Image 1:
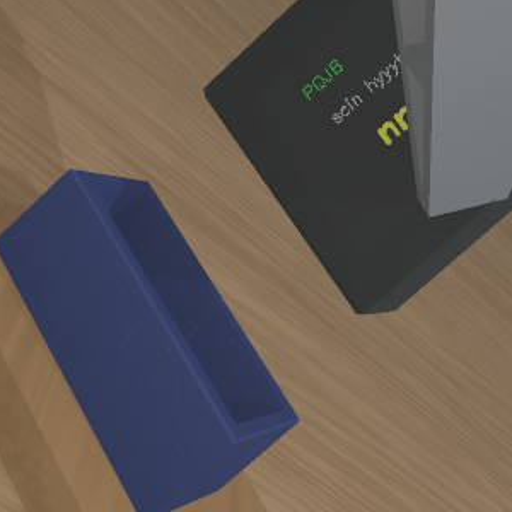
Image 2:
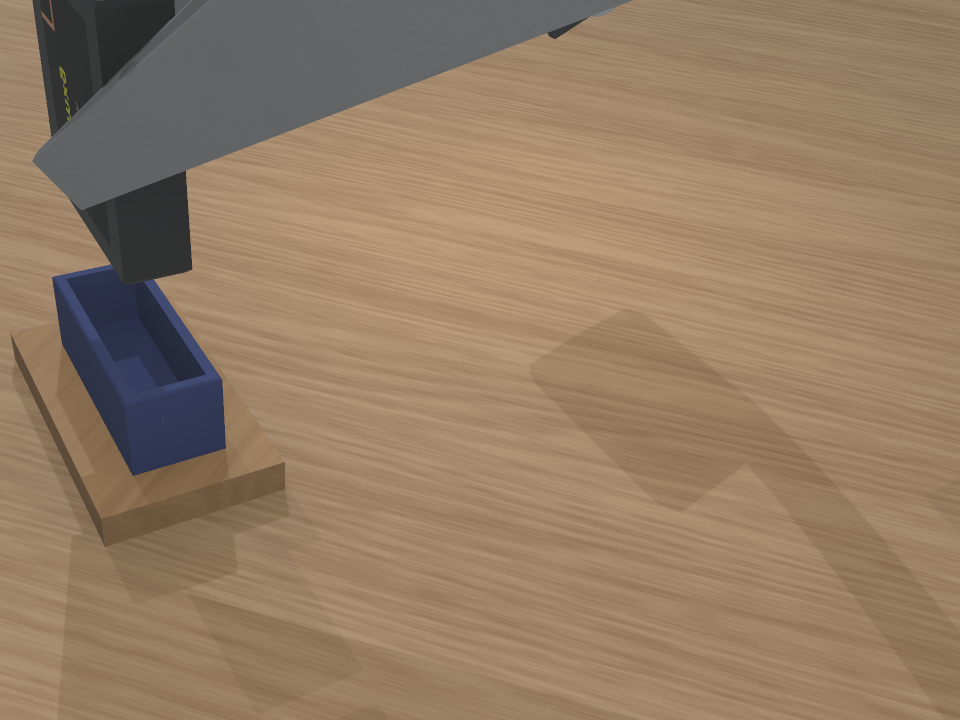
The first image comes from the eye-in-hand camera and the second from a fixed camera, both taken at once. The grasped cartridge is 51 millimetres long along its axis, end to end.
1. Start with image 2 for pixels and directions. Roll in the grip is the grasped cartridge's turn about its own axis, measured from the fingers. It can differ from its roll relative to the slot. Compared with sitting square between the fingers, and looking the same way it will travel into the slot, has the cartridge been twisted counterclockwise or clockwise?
counterclockwise

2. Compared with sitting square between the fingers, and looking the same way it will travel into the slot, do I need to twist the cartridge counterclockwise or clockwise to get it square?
clockwise

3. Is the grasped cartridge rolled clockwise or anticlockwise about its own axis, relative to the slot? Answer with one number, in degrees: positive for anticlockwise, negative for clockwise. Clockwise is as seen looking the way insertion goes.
0

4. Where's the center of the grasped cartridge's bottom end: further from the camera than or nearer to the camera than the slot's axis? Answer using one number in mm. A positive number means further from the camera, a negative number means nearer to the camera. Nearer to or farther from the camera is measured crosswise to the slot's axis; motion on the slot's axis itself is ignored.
0.7

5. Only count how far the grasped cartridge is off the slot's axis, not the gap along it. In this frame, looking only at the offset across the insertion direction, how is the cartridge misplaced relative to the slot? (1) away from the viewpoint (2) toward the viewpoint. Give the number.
1

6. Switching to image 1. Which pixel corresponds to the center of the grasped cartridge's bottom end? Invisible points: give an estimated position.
(293, 202)

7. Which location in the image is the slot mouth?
(186, 293)

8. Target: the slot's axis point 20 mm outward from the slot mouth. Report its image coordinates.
(280, 208)

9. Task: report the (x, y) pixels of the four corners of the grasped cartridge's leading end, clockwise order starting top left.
(205, 97), (242, 110), (385, 310), (356, 313)

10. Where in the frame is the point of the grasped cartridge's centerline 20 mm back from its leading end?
(392, 113)

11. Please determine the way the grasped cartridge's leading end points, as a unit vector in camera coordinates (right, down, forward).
[-0.74, 0.66, 0.12]

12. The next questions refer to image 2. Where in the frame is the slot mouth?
(132, 324)

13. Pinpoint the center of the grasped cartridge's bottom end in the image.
(122, 227)

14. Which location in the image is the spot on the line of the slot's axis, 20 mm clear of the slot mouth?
(123, 238)

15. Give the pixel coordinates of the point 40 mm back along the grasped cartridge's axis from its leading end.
(100, 24)

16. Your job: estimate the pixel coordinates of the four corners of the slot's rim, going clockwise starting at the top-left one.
(65, 278), (132, 264), (206, 374), (132, 393)

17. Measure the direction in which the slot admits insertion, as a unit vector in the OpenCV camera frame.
[-0.09, 0.81, 0.59]

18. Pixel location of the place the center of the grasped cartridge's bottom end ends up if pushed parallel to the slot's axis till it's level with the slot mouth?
(132, 322)

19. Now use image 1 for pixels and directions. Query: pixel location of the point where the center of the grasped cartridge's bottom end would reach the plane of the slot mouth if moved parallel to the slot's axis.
(188, 297)
